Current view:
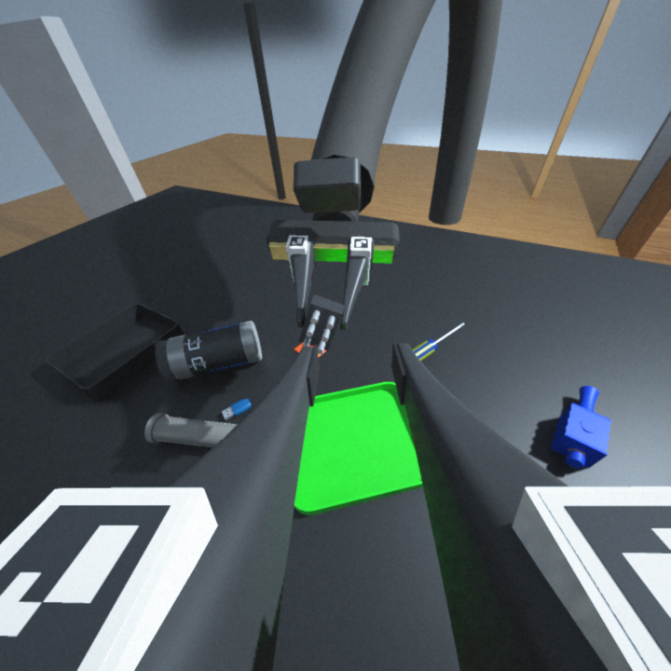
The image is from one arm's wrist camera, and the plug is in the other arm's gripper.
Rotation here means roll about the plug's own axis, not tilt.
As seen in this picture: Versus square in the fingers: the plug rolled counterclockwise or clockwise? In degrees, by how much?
18° clockwise
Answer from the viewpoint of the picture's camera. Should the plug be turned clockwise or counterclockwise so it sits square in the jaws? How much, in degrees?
18° counterclockwise
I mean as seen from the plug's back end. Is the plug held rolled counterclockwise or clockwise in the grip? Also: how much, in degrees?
18° counterclockwise
